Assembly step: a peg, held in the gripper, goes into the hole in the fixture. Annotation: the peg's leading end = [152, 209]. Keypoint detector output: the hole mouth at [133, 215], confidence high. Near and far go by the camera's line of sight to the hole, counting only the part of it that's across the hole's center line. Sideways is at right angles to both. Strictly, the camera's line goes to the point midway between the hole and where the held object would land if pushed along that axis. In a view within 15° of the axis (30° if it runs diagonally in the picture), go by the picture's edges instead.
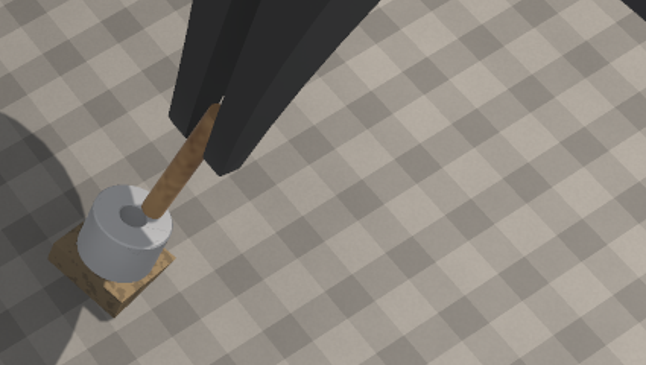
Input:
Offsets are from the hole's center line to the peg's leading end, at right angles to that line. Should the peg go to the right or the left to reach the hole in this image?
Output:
The left
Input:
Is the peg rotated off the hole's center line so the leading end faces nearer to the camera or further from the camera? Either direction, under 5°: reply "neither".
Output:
neither
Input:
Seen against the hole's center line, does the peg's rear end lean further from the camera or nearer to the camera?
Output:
nearer
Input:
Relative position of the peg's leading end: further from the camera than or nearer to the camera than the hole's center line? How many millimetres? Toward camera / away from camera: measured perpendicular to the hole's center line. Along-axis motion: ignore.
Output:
further, 3.0 mm
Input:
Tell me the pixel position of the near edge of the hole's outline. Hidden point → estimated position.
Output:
[128, 224]
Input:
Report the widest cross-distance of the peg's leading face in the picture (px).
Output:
24 px
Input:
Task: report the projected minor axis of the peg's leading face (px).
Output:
18 px
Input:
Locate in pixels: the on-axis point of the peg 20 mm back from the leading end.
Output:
[188, 159]
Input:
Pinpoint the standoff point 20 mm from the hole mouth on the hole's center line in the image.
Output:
[162, 158]
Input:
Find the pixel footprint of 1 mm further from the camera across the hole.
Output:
3.0
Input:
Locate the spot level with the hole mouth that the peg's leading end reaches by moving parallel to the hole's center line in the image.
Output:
[150, 213]
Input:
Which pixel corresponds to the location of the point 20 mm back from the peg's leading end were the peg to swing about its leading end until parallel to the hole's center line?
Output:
[182, 152]
